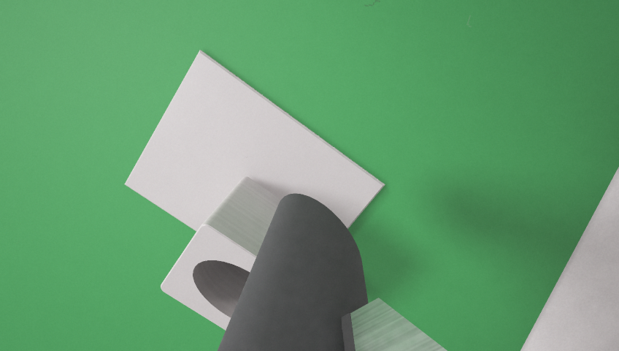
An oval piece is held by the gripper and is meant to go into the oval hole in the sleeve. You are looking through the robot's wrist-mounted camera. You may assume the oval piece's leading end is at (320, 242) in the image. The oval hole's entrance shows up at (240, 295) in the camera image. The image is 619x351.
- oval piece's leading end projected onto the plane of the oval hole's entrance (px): (321, 228)
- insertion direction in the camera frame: [0.07, -0.30, 0.95]
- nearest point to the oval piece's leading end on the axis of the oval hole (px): (232, 313)
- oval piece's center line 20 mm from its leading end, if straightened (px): (317, 283)
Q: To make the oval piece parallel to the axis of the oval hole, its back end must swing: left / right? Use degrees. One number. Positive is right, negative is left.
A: 0
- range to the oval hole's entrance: 12.3 cm
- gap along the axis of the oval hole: 8.9 mm
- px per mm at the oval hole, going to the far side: 2.5
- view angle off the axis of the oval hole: 38°
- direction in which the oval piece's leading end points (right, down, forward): [0.07, -0.30, 0.95]
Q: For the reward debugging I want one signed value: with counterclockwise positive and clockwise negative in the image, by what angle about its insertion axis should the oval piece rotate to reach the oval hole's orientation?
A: 18°
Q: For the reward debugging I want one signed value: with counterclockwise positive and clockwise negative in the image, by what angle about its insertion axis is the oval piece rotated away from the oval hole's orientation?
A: -18°
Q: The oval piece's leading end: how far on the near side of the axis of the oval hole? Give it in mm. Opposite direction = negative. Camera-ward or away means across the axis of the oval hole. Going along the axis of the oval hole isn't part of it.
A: 31.3
